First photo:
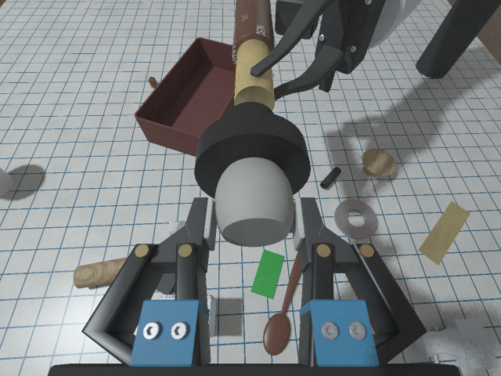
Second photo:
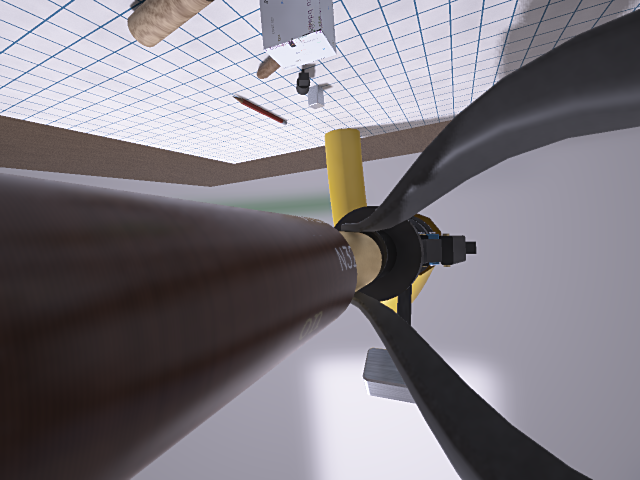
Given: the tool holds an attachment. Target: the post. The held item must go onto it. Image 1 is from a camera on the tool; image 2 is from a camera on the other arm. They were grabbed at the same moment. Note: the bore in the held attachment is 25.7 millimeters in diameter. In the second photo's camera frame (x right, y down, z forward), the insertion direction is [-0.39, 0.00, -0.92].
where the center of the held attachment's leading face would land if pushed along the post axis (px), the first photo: (250,106)
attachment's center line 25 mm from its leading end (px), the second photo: (370,253)
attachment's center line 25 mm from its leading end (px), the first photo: (251,156)
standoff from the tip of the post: 15.1 mm
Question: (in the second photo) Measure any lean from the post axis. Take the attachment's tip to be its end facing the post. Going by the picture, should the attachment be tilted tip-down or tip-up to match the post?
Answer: tip-down
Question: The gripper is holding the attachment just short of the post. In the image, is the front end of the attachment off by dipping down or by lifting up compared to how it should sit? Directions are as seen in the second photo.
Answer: up
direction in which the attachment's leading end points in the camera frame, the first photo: [-0.04, -0.82, 0.57]
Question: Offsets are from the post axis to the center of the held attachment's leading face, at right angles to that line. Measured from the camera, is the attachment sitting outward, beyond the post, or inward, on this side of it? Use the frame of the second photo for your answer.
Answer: Outward
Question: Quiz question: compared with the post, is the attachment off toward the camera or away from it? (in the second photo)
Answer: Away from it
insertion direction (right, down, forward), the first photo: [-0.01, -0.84, 0.54]
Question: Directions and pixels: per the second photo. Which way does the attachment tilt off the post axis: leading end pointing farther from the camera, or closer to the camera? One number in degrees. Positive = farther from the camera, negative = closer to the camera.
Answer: 1
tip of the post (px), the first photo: (254,104)
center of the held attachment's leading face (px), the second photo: (357,254)
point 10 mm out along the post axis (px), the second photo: (360,258)
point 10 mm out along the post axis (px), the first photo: (254,115)
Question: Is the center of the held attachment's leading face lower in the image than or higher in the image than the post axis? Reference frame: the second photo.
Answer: higher
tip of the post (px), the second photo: (354,259)
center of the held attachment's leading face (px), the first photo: (250,123)
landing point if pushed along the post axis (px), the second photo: (348,256)
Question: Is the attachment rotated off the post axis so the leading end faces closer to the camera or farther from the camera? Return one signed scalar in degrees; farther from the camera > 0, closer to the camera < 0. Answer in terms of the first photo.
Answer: 2
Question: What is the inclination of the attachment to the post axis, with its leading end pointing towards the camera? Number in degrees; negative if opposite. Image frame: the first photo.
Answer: -2
